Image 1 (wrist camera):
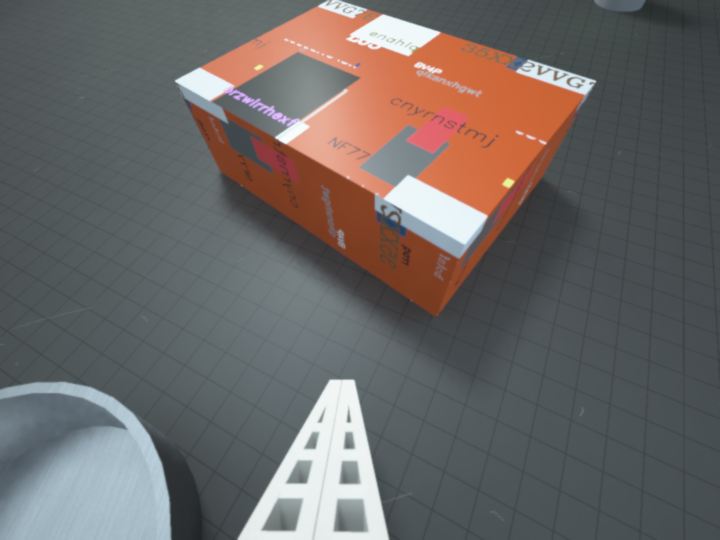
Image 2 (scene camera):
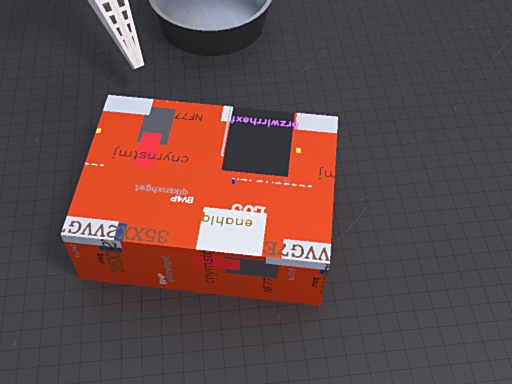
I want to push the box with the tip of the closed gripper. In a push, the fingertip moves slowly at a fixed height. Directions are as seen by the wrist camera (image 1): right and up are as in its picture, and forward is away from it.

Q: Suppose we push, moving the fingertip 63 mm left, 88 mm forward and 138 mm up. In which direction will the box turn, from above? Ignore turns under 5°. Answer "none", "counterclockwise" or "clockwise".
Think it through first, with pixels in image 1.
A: The push goes from (342, 389) to (245, 106).
In image 1, it goes mostly up.
The center of mass is at (376, 133). Projected to the push's height, it's at (376, 127).
The push's line passes left of the center of mass.
Pushing up, left of the center of mass, turns it clockwise.
Answer: clockwise
